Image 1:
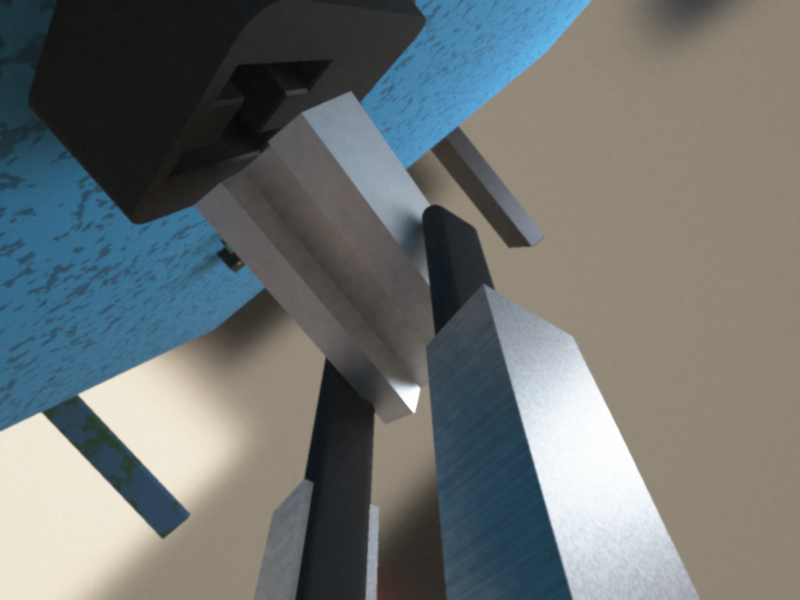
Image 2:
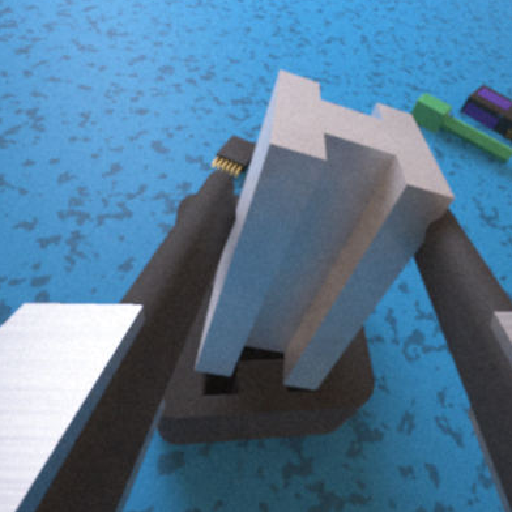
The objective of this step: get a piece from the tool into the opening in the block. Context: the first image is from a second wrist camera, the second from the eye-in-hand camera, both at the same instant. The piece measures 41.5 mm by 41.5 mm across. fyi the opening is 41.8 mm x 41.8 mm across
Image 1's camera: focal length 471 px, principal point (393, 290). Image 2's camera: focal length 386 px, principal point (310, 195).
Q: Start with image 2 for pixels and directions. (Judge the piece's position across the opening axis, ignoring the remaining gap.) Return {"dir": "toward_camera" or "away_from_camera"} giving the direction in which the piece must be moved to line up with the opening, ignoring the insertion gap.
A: {"dir": "away_from_camera"}

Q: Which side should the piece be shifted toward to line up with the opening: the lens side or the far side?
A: the far side

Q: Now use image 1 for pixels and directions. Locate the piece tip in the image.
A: (277, 144)

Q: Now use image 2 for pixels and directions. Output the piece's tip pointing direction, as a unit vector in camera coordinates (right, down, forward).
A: [-0.34, 0.76, 0.56]

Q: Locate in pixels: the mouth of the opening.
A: (262, 335)

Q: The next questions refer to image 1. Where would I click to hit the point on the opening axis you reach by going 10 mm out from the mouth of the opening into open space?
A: (275, 146)

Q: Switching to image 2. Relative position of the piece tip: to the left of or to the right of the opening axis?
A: left

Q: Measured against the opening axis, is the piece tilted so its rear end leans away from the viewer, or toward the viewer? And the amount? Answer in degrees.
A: away, 10 degrees

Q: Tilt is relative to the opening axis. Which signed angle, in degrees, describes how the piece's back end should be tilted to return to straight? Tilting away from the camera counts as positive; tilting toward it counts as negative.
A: -10°

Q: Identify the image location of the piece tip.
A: (262, 326)

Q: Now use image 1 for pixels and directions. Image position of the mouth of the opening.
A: (252, 119)

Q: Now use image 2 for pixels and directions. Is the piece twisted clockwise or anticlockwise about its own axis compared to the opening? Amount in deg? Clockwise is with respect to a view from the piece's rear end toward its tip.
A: clockwise, 8 degrees

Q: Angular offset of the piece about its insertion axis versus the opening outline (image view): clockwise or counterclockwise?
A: clockwise

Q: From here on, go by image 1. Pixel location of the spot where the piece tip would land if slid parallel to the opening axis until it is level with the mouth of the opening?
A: (253, 115)

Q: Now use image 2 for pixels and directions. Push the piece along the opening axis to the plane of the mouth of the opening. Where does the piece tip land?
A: (259, 337)

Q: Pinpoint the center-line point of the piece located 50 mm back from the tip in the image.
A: (306, 232)

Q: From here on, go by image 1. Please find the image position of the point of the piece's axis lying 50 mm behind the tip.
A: (380, 277)

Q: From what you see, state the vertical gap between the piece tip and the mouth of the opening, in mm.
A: 10.5 mm

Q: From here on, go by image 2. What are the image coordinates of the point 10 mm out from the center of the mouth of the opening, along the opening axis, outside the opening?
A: (266, 324)

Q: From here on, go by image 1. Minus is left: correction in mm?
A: -0.9 mm

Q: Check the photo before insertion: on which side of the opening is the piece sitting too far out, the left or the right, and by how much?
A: The right, 0.9 mm

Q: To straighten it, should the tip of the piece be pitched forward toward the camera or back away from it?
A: The tip should be pitched back away from the camera.

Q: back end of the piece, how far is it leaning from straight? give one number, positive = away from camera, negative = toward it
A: +12°
